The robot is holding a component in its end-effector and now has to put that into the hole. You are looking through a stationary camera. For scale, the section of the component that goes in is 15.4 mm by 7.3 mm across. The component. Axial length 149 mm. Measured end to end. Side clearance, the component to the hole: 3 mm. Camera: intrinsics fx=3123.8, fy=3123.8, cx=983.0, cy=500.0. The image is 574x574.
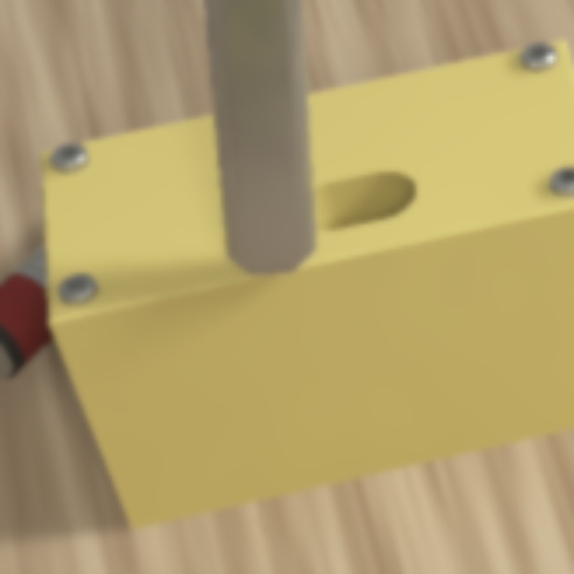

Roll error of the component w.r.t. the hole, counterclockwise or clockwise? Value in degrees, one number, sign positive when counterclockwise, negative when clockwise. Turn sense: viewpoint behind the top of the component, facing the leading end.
+3
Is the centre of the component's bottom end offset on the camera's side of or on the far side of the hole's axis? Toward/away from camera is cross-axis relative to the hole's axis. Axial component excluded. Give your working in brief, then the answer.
Leading end at (272, 265), hole at (356, 201)
Gap along the axis ≈ 1.8 mm
Pushed straight in, it lands at (275, 273)
Its miss has a component of 47.6 px towards the camera
Scale that way ≈ 3.68 px/mm
Offset = 47.6 / 3.68 = 12.9 mm
So: Camera's side
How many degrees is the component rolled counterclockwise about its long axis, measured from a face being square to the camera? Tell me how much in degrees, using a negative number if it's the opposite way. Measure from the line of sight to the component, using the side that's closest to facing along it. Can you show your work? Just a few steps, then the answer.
Across its leading end, its midline runs from (245, 268) to (300, 262)
Square to the camera, that would run from (245, 267) to (300, 264)
So it's rolled about 5° counterclockwise
So: +5
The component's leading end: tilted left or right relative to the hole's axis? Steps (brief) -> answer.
Leading end at (272, 265)
30 mm back along its center line: (262, 124)
If it were straight, that would be at (228, 129)
The difference has a component of 33.9 px right
At about 6.22 px/mm, that's 33.9 / 6.22 = 5.5 mm
Its top leans asin(5.5 / 30) = 11° that way, so its leading end points left
So: Left
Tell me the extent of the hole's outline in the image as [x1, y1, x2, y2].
[295, 171, 417, 231]
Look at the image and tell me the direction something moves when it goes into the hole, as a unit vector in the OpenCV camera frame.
[0.08, 0.69, 0.72]
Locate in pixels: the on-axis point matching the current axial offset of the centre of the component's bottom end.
(354, 193)
